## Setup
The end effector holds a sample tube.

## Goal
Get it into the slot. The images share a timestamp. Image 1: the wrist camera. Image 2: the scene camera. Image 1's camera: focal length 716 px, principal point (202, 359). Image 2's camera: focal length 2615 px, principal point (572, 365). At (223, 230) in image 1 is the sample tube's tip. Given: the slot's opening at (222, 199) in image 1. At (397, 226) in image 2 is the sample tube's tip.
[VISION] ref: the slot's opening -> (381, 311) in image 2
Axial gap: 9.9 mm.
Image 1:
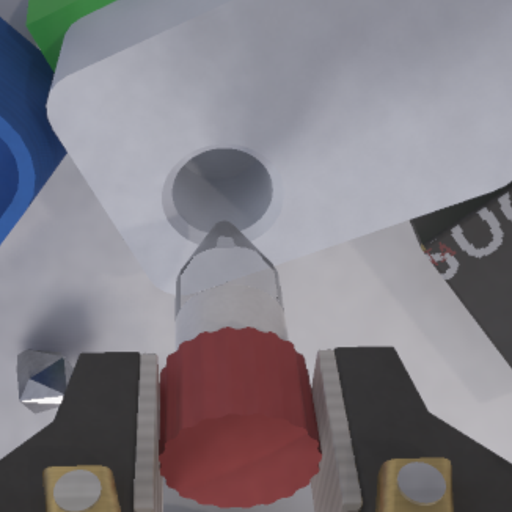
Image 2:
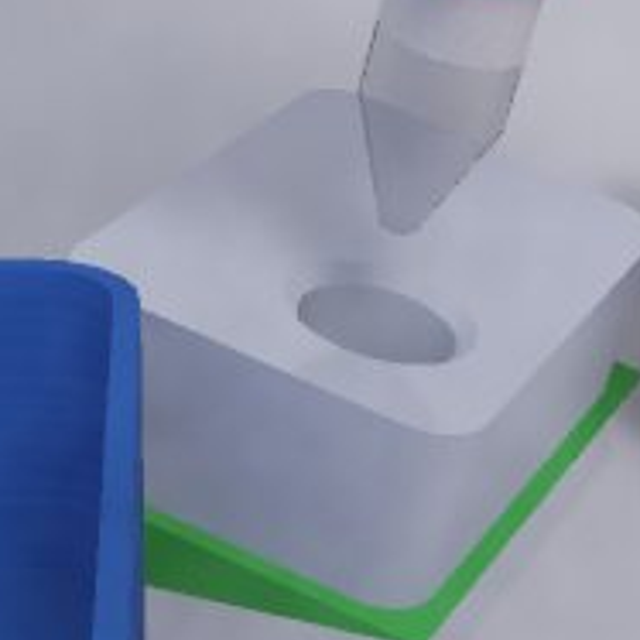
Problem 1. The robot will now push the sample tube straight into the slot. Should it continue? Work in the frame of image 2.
No. Shift the sample tube 1 mm right. Then push it straight in.
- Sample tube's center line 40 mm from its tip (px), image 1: (237, 430)
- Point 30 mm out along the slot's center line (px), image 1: (231, 322)
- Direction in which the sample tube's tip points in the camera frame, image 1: [-0.02, -0.73, 0.68]
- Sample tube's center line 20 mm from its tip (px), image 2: (447, 51)
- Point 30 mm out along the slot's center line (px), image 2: (455, 54)
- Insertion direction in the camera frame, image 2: [-0.28, 0.84, 0.46]
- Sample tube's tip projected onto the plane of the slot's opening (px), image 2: (374, 308)
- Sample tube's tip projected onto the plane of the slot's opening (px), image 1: (221, 195)
